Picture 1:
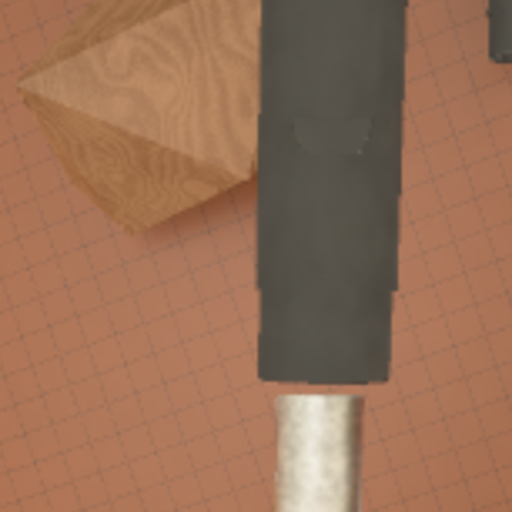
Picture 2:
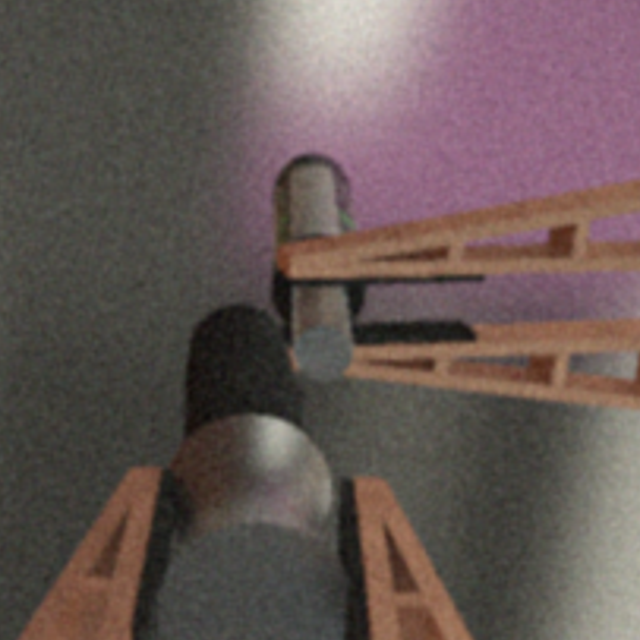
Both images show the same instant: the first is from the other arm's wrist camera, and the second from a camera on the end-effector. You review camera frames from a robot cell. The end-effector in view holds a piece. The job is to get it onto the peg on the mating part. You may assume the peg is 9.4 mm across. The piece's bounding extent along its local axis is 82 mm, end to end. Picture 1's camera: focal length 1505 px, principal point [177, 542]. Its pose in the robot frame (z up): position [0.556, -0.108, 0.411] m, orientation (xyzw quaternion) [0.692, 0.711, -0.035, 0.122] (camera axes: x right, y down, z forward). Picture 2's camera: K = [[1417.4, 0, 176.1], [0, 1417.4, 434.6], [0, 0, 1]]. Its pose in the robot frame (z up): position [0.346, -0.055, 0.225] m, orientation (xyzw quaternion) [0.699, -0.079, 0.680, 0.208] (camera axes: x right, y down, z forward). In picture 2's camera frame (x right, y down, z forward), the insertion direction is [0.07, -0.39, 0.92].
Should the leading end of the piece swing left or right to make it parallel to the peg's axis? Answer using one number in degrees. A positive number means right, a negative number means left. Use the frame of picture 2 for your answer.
3
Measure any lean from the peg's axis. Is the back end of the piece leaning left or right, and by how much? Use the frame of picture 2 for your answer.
Right, 3°
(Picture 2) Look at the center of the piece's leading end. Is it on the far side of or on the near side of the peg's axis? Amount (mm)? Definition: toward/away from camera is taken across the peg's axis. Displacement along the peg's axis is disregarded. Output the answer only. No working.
1.2 mm to the near side
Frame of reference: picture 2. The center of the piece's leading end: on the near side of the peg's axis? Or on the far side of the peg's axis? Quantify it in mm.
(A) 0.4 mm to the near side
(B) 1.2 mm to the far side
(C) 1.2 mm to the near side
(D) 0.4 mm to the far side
C
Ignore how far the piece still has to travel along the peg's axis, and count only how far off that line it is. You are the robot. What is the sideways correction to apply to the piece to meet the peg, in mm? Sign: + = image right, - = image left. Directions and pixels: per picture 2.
+13.6 mm
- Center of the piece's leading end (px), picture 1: [323, 380]
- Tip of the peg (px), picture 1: [320, 395]
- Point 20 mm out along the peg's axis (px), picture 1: [325, 207]
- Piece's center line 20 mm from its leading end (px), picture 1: [328, 205]
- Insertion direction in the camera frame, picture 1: [-0.02, 0.99, 0.12]
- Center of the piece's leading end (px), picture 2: [237, 349]
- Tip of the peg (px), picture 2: [323, 353]
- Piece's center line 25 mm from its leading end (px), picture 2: [241, 408]
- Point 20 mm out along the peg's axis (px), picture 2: [326, 399]
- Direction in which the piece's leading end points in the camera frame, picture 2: [0.02, -0.39, 0.92]
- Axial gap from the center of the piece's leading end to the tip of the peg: 1.5 mm
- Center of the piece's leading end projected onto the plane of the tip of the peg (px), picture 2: [238, 345]
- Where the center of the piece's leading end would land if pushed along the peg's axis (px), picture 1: [323, 393]
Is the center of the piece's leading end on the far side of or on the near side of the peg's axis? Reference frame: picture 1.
Far side
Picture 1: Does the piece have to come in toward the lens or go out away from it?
in
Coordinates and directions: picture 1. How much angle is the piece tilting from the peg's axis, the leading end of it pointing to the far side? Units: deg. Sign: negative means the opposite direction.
3
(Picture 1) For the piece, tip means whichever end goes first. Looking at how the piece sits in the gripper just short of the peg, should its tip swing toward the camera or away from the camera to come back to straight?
Its tip should swing 3° toward the camera.
